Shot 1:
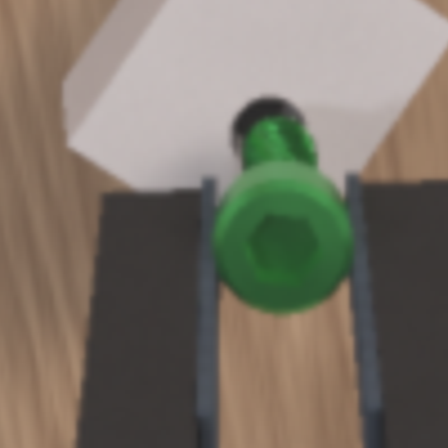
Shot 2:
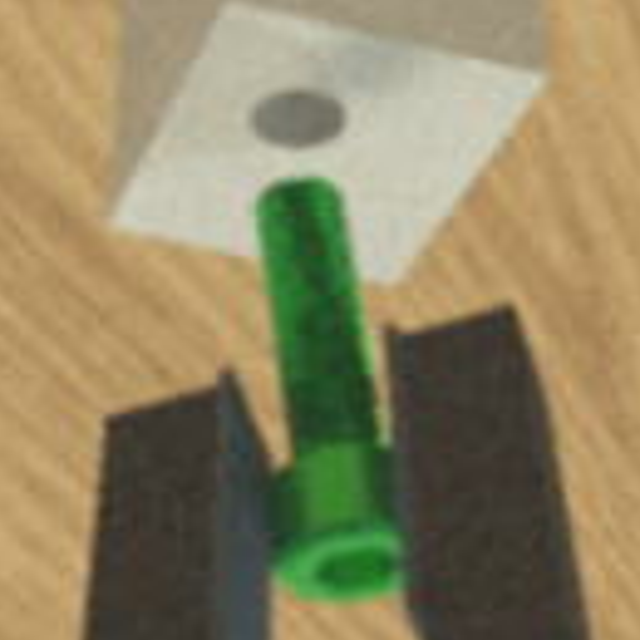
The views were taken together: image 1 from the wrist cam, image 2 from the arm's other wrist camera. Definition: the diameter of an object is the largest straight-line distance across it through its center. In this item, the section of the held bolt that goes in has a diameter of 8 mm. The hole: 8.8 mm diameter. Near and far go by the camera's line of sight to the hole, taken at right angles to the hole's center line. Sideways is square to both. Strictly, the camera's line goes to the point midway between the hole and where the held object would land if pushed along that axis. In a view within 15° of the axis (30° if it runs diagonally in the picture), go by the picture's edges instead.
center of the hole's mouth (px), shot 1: (268, 135)
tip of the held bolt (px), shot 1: (279, 152)
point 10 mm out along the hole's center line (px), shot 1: (281, 156)
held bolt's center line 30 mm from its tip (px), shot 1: (282, 233)
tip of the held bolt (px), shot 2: (298, 200)
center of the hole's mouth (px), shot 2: (298, 120)
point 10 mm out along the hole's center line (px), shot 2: (298, 213)
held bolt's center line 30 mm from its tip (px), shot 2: (347, 509)
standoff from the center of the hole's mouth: 8.6 mm
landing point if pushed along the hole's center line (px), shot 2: (298, 120)
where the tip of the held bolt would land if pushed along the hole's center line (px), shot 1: (268, 133)
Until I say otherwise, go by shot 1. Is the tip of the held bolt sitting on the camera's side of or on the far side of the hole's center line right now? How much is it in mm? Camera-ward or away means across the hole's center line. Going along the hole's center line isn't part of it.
camera's side, 0.1 mm
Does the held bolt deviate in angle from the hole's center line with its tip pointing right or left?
right
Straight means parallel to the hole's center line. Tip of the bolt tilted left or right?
Right
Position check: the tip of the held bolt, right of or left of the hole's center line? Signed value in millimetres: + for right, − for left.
0.1
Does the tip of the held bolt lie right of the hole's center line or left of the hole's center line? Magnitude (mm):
right, 0.1 mm
